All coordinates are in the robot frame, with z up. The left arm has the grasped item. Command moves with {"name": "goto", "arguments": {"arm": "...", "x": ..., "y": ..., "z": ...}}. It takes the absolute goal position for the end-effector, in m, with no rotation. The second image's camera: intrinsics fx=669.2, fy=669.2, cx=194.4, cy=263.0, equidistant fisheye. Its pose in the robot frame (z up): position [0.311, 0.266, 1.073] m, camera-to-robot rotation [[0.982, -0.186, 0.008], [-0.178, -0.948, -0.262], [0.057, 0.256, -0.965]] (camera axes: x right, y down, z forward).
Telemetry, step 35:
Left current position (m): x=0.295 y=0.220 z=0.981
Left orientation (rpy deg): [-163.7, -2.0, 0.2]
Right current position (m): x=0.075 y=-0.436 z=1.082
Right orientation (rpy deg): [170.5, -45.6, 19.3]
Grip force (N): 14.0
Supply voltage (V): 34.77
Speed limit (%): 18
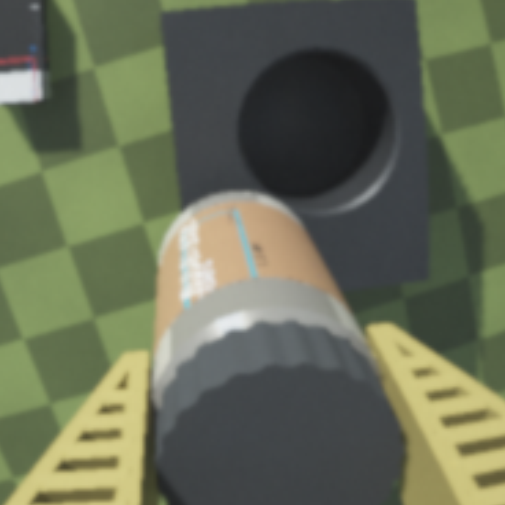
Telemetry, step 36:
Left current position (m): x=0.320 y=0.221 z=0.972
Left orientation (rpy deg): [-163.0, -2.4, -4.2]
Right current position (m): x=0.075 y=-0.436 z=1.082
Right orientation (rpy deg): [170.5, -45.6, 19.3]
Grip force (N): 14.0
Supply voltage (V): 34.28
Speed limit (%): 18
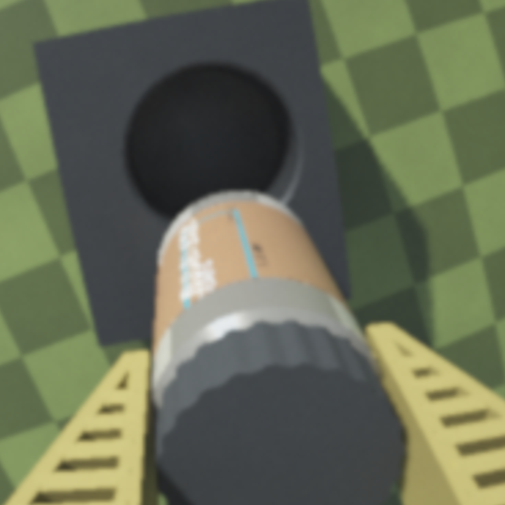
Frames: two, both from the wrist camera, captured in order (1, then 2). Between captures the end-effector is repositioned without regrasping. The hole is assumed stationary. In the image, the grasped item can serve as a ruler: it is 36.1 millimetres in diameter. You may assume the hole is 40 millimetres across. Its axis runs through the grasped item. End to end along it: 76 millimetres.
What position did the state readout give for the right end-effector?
x=0.075 y=-0.436 z=1.082

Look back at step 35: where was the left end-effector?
x=0.295 y=0.220 z=0.981

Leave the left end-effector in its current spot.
{"name": "goto", "arguments": {"arm": "left", "x": 0.320, "y": 0.221, "z": 0.972}}
